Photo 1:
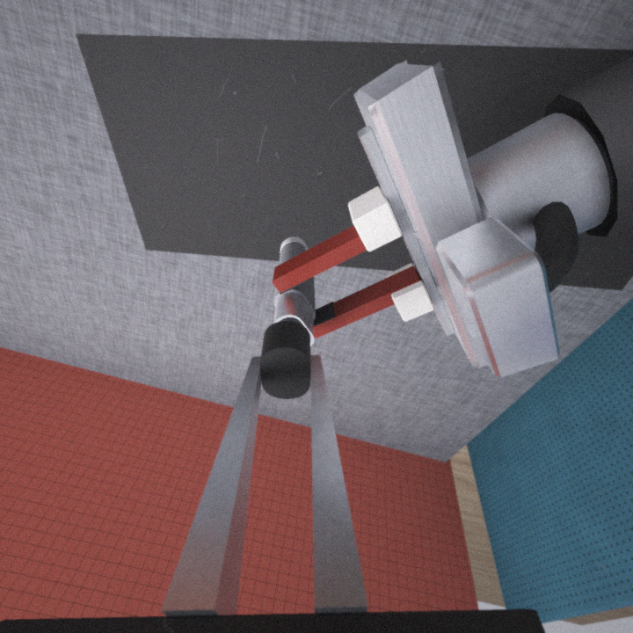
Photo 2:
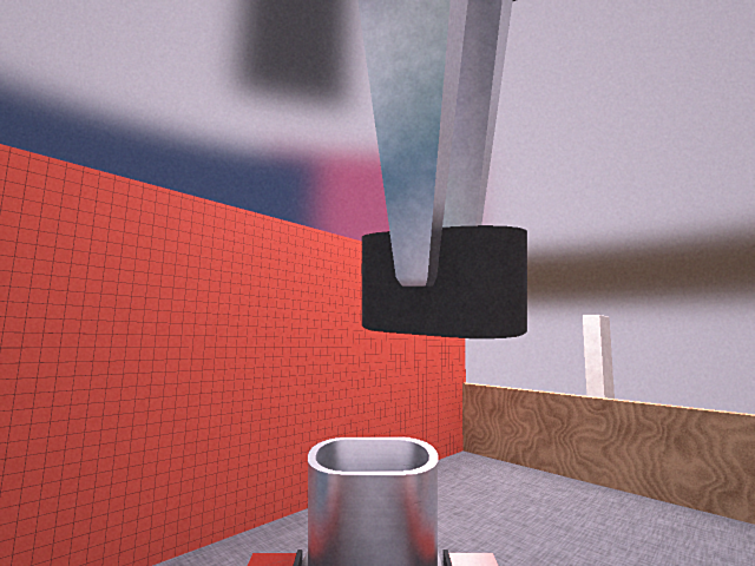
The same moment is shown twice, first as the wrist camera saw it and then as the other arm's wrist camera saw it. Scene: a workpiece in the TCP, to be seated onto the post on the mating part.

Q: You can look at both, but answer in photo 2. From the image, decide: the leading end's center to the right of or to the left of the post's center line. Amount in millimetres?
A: 13.2 mm right
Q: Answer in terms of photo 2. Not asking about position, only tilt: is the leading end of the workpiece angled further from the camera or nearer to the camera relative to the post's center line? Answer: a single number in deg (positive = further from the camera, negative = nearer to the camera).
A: 0
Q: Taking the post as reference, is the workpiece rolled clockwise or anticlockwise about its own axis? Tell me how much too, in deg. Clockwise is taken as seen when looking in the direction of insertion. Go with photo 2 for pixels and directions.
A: 31° clockwise
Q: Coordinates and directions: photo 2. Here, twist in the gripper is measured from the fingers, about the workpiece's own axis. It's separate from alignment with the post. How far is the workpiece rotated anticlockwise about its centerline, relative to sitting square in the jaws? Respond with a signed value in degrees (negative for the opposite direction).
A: -2
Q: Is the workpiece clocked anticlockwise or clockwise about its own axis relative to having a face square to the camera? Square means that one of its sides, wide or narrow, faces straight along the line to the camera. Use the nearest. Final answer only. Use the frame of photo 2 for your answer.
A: Clockwise
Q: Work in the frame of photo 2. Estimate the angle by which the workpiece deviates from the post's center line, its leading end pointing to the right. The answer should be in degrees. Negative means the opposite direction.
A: 0
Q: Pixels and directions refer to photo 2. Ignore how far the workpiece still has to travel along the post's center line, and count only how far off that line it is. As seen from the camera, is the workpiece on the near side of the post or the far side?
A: near
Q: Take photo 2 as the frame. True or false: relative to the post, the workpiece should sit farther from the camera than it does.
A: True
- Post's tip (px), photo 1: [294, 333]
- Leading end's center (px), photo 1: [287, 346]
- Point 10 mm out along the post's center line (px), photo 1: [293, 345]
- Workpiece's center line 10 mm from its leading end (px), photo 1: [286, 362]
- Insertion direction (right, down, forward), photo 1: [-0.01, -0.60, 0.80]
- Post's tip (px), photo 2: [372, 453]
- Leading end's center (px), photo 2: [440, 328]
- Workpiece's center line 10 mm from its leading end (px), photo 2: [440, 275]
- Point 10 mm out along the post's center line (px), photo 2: [372, 404]
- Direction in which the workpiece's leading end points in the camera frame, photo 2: [0.00, 1.00, 0.01]
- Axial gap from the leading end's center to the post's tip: 26.2 mm
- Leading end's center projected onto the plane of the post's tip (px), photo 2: [439, 465]
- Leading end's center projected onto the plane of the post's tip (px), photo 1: [289, 313]
